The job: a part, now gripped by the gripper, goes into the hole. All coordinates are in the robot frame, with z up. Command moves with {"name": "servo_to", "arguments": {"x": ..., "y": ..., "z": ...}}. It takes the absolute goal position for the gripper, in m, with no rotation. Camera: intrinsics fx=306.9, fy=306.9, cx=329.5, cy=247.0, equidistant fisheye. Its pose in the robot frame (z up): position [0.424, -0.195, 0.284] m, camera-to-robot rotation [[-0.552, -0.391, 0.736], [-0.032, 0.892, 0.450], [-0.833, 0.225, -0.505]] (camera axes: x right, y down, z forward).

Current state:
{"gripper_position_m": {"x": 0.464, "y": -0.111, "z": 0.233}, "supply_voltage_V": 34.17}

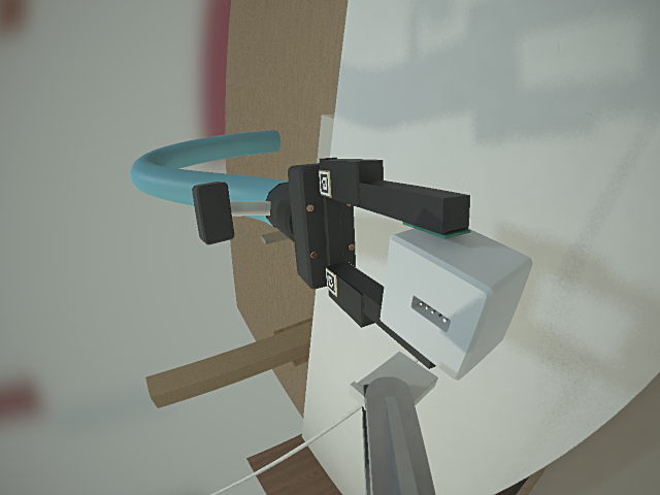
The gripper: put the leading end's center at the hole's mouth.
{"name": "servo_to", "arguments": {"x": 0.473, "y": -0.125, "z": 0.221}}
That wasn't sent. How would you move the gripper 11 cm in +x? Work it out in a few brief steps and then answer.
Now at {"x": 0.464, "y": -0.111, "z": 0.233}
Move by {"x": 0.110, "y": 0.000, "z": 0.000}
x: 0.464 + 0.110 = 0.574
y: -0.111 + 0.000 = -0.111
z: 0.233 + 0.000 = 0.233
Answer: {"name": "servo_to", "arguments": {"x": 0.574, "y": -0.111, "z": 0.233}}
